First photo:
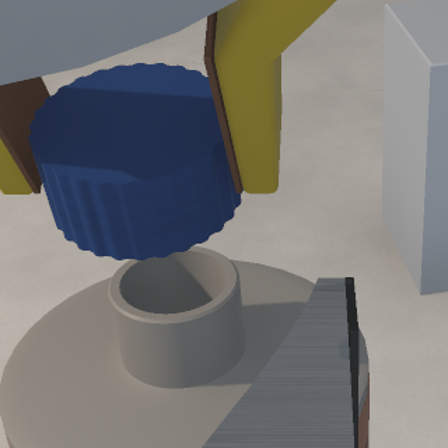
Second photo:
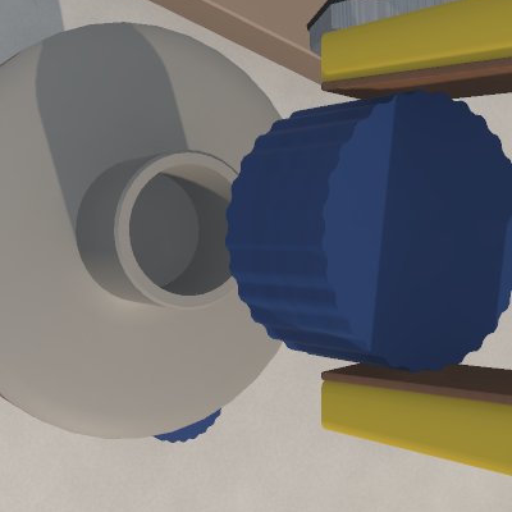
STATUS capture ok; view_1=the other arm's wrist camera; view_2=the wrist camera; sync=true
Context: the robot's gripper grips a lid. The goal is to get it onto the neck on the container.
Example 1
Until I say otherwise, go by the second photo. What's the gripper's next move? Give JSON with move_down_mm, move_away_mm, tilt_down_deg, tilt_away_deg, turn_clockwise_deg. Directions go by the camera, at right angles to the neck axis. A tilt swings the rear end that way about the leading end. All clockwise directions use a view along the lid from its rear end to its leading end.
{"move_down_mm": -0.3, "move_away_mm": -5.6, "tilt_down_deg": 0, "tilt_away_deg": -9, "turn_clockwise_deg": 0}
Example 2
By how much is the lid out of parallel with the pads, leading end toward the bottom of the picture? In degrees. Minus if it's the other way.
0
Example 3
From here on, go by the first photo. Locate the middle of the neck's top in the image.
(173, 280)
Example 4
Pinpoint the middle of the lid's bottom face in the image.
(148, 195)
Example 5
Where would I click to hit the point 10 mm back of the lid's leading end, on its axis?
(135, 137)
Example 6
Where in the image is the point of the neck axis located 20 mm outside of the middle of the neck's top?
(156, 170)
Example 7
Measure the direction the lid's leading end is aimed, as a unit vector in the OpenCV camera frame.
[0.03, 0.68, 0.73]
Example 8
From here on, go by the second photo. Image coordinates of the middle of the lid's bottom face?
(324, 231)
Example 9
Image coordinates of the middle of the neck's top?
(190, 229)
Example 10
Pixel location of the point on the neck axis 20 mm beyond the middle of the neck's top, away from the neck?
(283, 228)
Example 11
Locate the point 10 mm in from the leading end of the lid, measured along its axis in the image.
(402, 231)
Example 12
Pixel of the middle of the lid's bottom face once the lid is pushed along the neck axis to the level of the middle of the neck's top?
(229, 231)
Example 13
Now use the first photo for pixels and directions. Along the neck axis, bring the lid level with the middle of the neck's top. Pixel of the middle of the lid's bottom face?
(166, 302)
